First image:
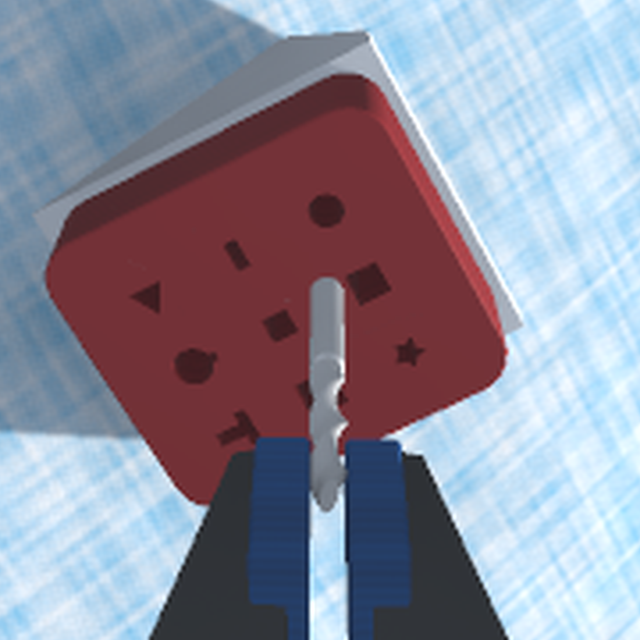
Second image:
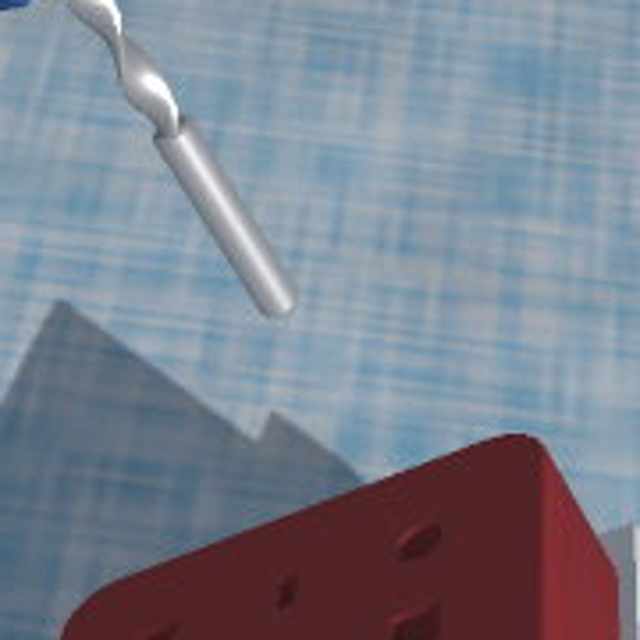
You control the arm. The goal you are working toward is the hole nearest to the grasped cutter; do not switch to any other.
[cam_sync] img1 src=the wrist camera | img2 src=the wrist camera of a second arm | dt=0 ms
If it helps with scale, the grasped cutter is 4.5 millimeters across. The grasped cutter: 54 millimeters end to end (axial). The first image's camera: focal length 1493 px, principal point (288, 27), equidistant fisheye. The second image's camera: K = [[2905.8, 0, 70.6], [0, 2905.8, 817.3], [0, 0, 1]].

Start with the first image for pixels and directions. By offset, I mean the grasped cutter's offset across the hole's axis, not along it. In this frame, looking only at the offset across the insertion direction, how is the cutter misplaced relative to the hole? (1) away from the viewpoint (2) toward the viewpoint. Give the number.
2
